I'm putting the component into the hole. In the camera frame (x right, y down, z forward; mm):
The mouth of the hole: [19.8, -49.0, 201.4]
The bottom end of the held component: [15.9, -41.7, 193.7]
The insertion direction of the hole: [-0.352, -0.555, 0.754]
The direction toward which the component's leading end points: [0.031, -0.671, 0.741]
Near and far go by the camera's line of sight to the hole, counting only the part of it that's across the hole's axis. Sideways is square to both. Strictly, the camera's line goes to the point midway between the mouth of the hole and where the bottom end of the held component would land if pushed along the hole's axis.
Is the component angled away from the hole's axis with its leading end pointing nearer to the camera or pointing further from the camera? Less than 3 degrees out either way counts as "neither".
Further
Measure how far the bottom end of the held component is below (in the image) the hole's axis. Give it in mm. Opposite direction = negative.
6
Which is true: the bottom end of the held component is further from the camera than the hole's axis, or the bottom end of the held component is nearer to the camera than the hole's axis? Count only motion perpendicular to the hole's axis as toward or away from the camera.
Nearer
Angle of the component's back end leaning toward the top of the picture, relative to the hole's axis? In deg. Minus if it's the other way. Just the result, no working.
-19.7
